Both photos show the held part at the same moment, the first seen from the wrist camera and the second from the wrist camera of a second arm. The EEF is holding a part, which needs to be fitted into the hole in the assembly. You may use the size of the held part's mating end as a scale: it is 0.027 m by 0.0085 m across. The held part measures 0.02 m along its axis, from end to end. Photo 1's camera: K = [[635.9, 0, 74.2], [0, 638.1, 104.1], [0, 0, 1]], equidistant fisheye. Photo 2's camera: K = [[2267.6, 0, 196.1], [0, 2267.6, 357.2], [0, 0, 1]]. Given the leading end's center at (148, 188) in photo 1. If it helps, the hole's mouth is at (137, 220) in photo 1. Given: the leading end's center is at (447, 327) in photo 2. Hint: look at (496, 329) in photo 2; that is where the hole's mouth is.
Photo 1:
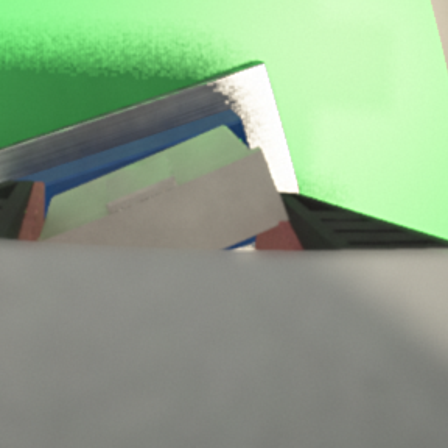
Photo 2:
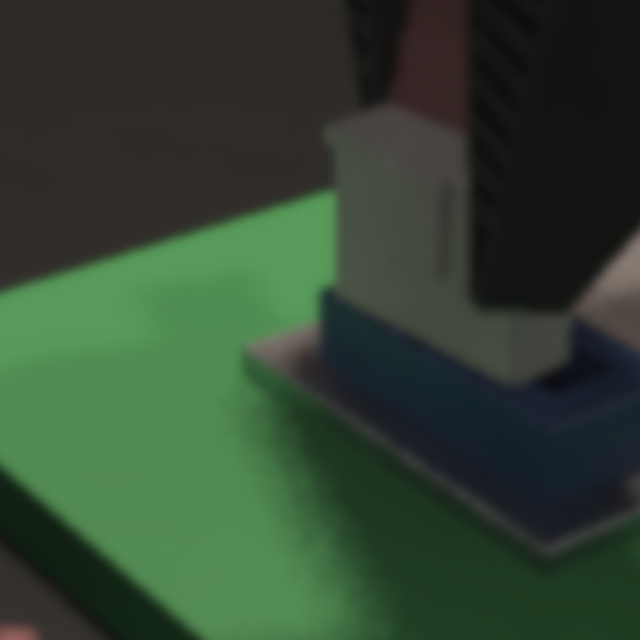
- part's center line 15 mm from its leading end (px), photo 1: (156, 222)
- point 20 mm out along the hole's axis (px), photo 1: (144, 278)
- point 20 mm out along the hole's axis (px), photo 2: (507, 154)
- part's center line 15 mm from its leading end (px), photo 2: (452, 197)
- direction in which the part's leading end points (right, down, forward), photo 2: [0.02, 0.87, 0.49]
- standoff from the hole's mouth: 0.2 mm
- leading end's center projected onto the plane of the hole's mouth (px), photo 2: (447, 329)
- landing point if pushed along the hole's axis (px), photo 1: (148, 187)

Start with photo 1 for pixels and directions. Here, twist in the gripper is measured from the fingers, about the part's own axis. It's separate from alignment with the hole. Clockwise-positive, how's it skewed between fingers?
-26°

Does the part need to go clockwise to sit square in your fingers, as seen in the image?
Yes

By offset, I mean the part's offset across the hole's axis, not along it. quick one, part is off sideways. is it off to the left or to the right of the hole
to the right

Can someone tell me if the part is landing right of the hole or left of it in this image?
It's landing right of it.

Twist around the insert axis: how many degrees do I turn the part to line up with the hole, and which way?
5°, clockwise

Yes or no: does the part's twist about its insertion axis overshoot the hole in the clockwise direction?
No

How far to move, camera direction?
4.6 mm away from the camera.
